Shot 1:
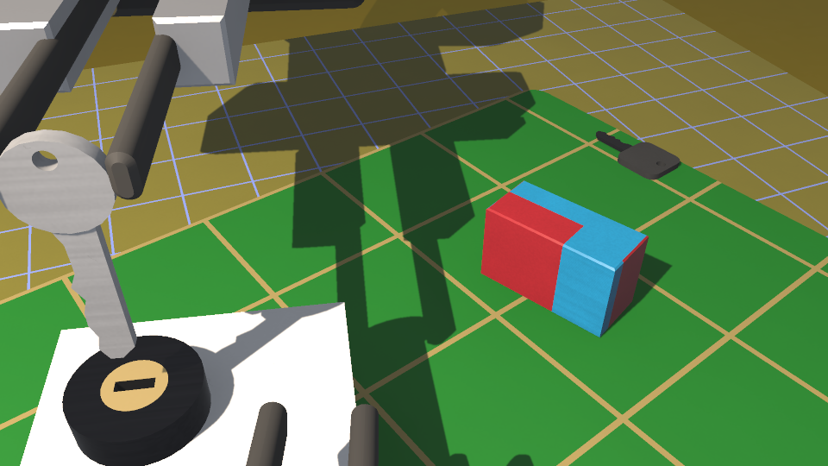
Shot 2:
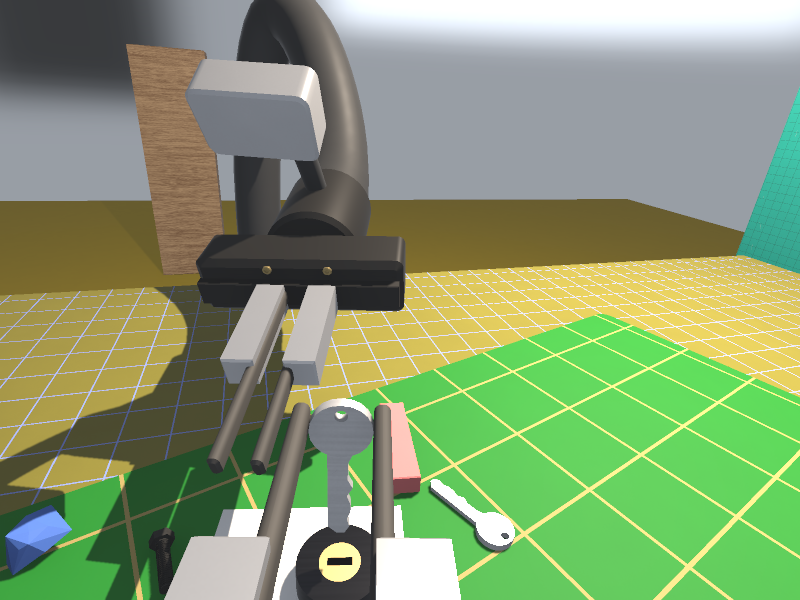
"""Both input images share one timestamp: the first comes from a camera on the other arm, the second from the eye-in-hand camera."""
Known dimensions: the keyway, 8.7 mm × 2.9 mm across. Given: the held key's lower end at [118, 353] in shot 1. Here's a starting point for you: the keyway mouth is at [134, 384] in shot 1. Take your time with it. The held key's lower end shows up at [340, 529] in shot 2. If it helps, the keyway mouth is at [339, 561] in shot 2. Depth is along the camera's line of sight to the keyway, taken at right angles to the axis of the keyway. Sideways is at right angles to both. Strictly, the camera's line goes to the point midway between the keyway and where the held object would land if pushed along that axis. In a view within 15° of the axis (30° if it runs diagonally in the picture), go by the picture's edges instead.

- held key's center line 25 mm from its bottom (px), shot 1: [86, 262]
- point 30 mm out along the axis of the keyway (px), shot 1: [99, 284]
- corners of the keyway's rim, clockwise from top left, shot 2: [327, 557], [352, 557], [352, 564], [326, 565]
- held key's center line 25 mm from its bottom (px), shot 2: [341, 473]
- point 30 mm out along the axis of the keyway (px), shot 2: [340, 497]
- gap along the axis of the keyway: 13 mm
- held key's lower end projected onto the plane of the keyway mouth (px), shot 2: [340, 555]
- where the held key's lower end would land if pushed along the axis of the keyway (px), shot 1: [132, 393]
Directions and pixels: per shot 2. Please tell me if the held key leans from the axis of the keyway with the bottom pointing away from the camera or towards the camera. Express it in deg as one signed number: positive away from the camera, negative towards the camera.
0
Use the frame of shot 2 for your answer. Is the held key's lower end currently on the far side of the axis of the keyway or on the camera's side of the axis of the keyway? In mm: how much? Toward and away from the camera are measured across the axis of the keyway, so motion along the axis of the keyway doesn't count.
2 mm to the far side
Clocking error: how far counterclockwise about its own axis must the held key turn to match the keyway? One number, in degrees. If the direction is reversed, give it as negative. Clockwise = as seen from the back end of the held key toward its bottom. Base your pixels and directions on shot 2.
2
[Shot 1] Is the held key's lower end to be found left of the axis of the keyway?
yes
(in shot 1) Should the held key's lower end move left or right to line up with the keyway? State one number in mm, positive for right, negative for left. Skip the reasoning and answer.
1
